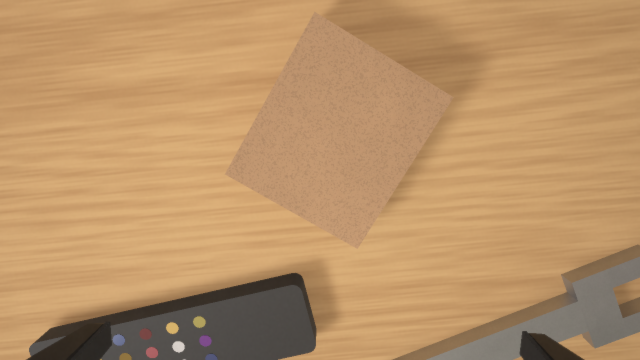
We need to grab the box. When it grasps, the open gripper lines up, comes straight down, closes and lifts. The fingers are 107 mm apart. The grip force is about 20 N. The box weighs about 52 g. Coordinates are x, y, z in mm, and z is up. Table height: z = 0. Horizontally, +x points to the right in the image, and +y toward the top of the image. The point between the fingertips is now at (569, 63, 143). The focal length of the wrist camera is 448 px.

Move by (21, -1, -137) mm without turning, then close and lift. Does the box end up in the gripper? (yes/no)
no
